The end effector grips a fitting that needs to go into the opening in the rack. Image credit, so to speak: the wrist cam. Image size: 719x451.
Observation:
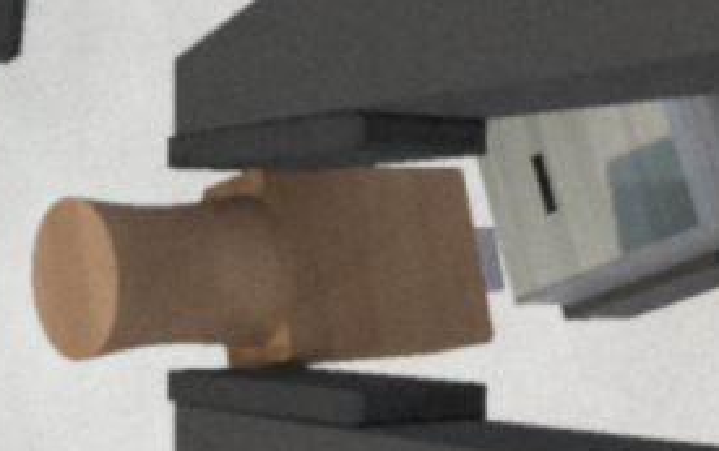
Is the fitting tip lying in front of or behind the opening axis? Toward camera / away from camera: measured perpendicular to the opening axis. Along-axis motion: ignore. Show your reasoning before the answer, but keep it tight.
Leading end at x=495, y=259, opening at x=544, y=183
Gap along the axis ≈ 10.9 mm
Pushed straight in, it lands at x=591, y=259
Its miss has a component of 48.9 px toward the viewer
Scale that way ≈ 9.84 px/mm
Offset = 48.9 / 9.84 = 5.0 mm
Answer: In front
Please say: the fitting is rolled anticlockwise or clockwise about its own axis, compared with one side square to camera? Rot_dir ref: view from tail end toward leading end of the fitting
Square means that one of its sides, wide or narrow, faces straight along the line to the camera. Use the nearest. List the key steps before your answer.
Across its leading end, its midline runs from x=489, y=228 to x=501, y=291
Square to the camera, that would run from x=493, y=227 to x=496, y=292
So it's rolled about 10° anticlockwise
Answer: Anticlockwise
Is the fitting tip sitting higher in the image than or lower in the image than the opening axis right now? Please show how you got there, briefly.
Leading end at x=495, y=259, opening at x=544, y=183
Gap along the axis ≈ 10.9 mm
Pushed straight in, it lands at x=591, y=259
Its miss has a component of 75.3 px toward the bottom of the picture
Scale that way ≈ 11.94 px/mm
Offset = 75.3 / 11.94 = 6.3 mm
Answer: Lower
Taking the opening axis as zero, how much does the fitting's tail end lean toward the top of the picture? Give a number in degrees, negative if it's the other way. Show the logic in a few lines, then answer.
Leading end at x=495, y=259
30 mm back along its center line: x=191, y=273
If it were straight, that would be at x=184, y=261
The difference has a component of 11.8 px toward the bottom of the picture
At about 14.38 px/mm, that's 11.8 / 14.38 = 0.8 mm
Its tail end leans asin(0.8 / 30) = 2° that way, so its leading end points toward the top of the picture
Answer: -2
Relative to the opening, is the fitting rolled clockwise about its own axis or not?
Yes
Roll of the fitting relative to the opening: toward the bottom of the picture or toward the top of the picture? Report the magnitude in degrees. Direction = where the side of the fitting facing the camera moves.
Down, 7°
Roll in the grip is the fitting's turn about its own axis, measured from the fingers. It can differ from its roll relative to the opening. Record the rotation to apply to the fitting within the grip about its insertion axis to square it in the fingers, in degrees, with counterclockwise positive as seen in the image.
-12°
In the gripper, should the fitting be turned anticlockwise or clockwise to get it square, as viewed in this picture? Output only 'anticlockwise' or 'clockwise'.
clockwise
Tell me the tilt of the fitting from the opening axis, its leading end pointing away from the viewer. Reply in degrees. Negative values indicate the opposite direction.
+1
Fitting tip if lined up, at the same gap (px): x=449, y=180
